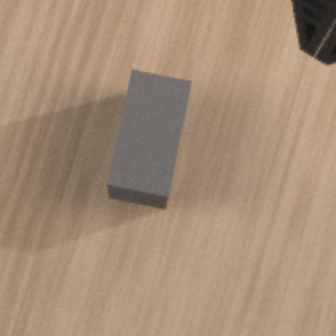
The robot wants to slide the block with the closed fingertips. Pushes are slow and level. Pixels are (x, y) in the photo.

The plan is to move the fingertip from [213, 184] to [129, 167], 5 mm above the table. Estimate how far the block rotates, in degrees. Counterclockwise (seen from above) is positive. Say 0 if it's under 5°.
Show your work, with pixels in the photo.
In the photo, it goes mostly left.
The center of mass is at [149, 141]. Projected to the push's height, it's at [148, 147].
The push's line passes below the center of mass.
Pushing left, below the center of mass, turns it clockwise.
Answer: -51
